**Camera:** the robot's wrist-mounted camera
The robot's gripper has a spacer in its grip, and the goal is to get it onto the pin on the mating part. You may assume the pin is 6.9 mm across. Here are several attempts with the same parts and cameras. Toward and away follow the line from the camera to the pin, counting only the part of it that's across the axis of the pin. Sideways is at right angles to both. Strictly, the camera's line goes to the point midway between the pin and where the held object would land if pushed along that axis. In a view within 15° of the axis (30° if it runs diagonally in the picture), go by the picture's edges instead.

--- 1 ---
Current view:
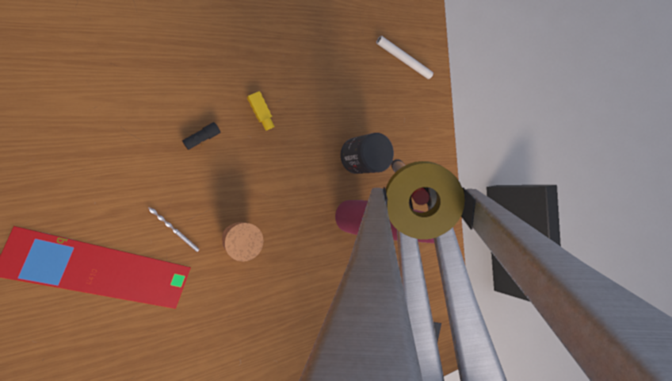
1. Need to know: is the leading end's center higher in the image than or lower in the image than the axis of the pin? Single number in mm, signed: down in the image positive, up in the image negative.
0.0
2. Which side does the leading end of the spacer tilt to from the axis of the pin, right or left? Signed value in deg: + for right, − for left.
0
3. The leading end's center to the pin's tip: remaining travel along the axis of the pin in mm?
0.2 mm

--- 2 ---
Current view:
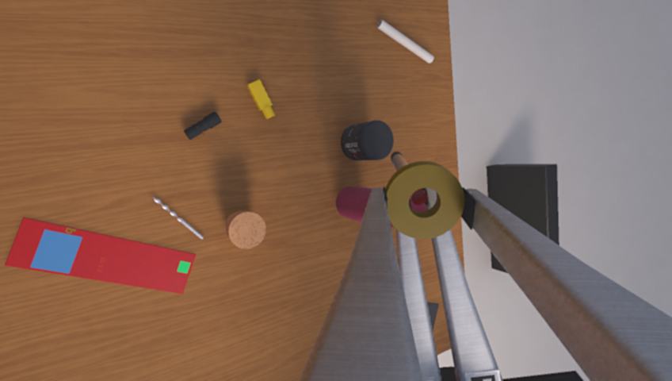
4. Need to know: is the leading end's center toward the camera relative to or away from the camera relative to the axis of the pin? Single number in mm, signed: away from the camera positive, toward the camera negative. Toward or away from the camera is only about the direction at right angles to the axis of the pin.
-1.8
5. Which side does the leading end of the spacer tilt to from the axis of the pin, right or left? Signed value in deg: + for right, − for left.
0
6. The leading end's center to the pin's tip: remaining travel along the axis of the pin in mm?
6.0 mm

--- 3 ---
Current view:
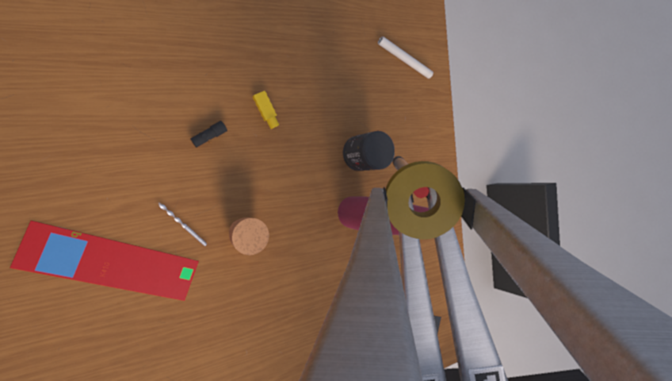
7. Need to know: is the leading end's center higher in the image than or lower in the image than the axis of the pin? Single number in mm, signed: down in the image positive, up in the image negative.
0.3
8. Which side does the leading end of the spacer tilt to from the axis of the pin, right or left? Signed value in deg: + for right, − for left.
0
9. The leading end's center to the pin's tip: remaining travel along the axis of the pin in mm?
12.0 mm

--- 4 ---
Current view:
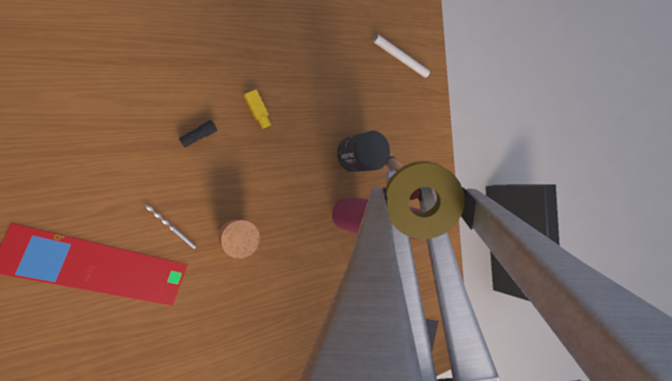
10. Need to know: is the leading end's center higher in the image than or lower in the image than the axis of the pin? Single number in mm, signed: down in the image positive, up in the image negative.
1.9
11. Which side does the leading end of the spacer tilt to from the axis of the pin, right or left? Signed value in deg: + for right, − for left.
0
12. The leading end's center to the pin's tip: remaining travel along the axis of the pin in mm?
2.1 mm

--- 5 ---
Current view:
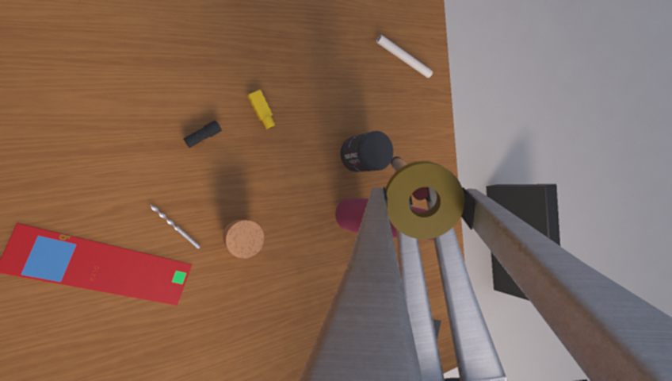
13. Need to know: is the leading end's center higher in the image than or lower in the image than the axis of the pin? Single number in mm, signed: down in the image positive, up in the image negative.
1.5
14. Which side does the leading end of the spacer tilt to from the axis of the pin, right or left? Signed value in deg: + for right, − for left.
0
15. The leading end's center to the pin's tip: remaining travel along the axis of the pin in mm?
3.1 mm

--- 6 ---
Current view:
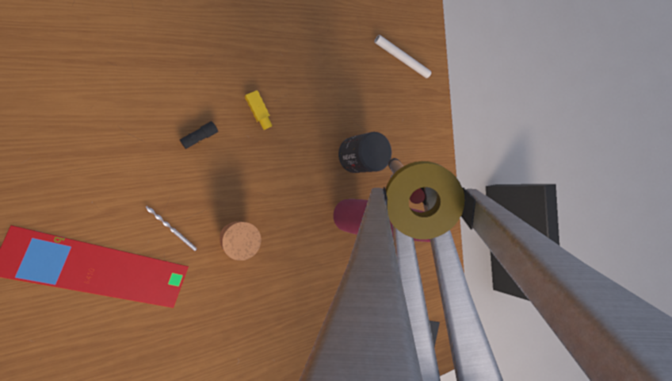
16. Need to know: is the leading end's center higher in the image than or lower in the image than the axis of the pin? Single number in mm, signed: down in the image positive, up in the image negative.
0.5
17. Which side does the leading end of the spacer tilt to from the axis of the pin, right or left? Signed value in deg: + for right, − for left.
0
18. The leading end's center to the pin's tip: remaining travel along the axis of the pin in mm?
0.2 mm

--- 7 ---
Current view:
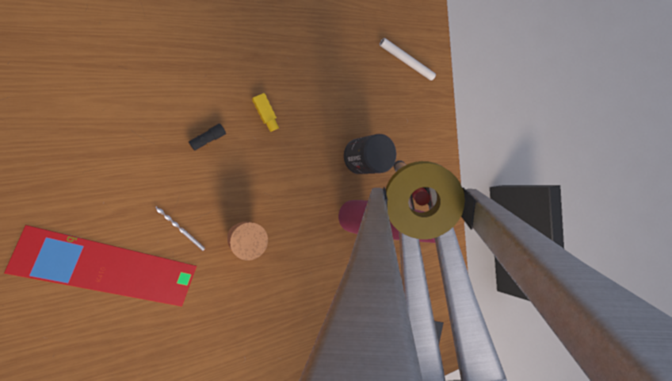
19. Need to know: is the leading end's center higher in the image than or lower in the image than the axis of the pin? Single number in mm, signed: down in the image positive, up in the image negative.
-1.5
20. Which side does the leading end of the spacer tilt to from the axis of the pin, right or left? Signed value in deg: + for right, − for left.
0
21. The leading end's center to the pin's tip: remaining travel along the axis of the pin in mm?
5.0 mm

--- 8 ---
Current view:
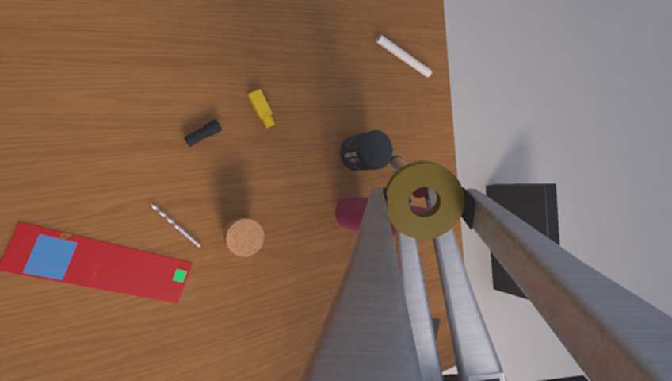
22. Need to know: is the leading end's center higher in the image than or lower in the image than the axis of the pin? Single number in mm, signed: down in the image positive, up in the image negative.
2.0
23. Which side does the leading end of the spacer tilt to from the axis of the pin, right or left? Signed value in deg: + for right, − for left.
0
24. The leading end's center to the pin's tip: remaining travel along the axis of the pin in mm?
5.1 mm
